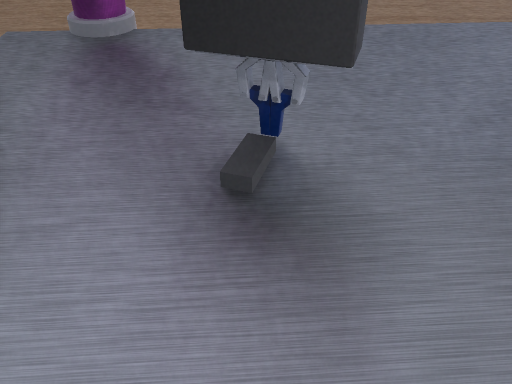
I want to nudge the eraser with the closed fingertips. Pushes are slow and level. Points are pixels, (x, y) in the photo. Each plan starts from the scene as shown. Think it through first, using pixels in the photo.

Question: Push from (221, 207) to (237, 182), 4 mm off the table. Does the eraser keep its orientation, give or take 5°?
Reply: Center of mass: (249, 160)
The line of the push goes through the center of mass.
That leaves almost no lever to turn it.
Answer: Yes.

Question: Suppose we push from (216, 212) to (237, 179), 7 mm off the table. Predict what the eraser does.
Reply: Center of mass: (249, 160)
The line of the push goes through the center of mass.
That leaves almost no lever to turn it.
Answer: It slides along with almost no turn.

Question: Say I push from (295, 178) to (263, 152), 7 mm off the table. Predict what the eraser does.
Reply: Center of mass: (249, 160)
Looking along the push, its line passes 15 mm right of the center of mass.
Pushing on the right turns it counterclockwise.
Answer: It slides, and turns counterclockwise by about 20° (seen from above).

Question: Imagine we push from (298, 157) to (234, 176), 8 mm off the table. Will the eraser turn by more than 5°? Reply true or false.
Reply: Center of mass: (249, 160)
Looking along the push, its line passes 15 mm left of the center of mass.
Pushing on the left turns it clockwise.
Answer: true

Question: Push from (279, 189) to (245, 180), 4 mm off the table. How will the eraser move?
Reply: Center of mass: (249, 160)
Looking along the push, its line passes 21 mm left of the center of mass.
Pushing on the left turns it clockwise.
Answer: It slides, and turns clockwise by about 25° (seen from above).

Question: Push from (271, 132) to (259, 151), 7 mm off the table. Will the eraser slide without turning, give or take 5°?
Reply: Center of mass: (249, 160)
Looking along the push, its line passes 3 mm left of the center of mass.
That leaves almost no lever to turn it.
Answer: Yes

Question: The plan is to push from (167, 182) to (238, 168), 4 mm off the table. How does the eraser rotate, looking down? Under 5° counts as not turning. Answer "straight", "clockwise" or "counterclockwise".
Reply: Center of mass: (249, 160)
Looking along the push, its line passes 4 mm right of the center of mass.
The fingertip meets that side 38° from head-on, so it slides along it, and the force ends up right of the center of mass.
That turns it counterclockwise.
Answer: counterclockwise

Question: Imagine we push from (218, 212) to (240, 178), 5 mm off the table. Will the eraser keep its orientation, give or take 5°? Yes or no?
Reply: Center of mass: (249, 160)
The line of the push goes through the center of mass.
That leaves almost no lever to turn it.
Answer: Yes
